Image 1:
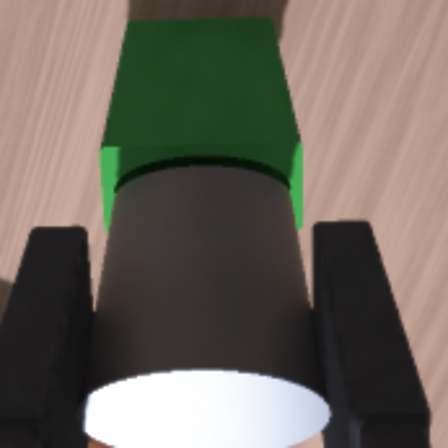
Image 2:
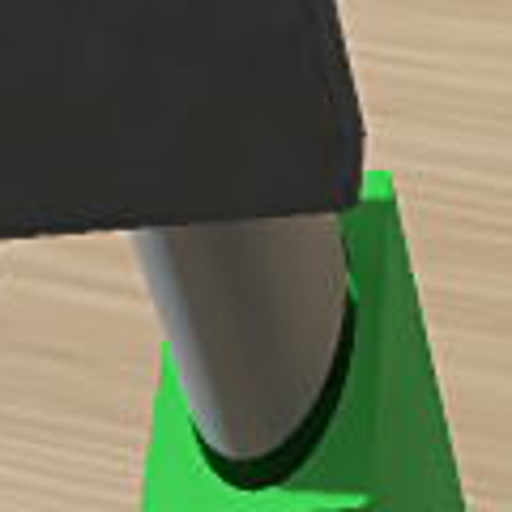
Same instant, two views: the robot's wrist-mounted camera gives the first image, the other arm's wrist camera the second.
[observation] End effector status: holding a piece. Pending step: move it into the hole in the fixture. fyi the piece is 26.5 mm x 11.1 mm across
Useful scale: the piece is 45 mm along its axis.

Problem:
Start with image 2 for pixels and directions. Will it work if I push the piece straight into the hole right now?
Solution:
Yes. It's lined up and straight, so push it straight in.

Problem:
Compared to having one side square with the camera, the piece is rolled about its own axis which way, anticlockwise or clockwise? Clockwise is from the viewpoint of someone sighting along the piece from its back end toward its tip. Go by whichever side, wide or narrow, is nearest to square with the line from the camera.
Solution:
Clockwise
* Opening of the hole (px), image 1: x=202, y=189
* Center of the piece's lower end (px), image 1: x=202, y=199
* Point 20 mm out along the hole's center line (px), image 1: x=203, y=263
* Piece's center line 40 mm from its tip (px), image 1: x=202, y=381
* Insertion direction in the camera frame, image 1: [0.03, -0.29, 0.96]
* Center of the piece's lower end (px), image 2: x=263, y=304
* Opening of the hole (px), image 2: x=272, y=334
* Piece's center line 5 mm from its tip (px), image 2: x=248, y=252
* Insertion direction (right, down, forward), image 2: [0.10, 0.71, 0.70]
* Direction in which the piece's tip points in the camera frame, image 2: [0.10, 0.71, 0.69]
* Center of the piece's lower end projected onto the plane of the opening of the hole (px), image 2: x=272, y=334
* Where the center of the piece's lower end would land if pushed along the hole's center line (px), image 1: x=202, y=189
